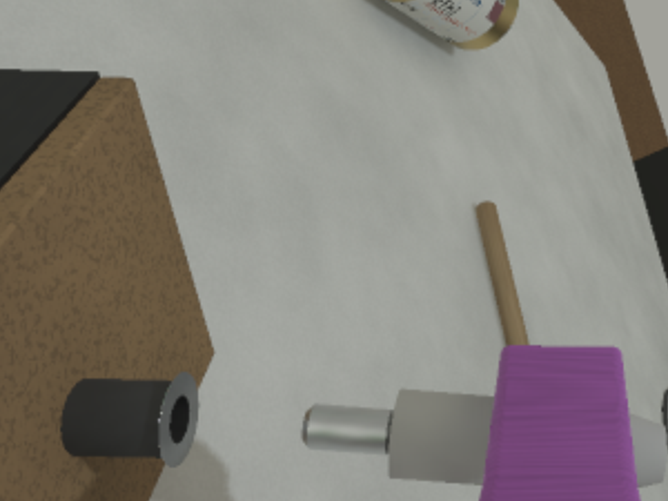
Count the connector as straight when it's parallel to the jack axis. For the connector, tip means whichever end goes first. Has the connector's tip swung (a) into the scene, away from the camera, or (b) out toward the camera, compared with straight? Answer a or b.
b

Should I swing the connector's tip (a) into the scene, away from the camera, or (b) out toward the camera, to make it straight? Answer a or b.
a

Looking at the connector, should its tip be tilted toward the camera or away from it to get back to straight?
away

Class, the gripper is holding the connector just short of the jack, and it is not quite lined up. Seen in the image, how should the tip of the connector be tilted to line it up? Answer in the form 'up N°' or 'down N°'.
down 3°

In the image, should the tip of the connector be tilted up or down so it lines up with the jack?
down
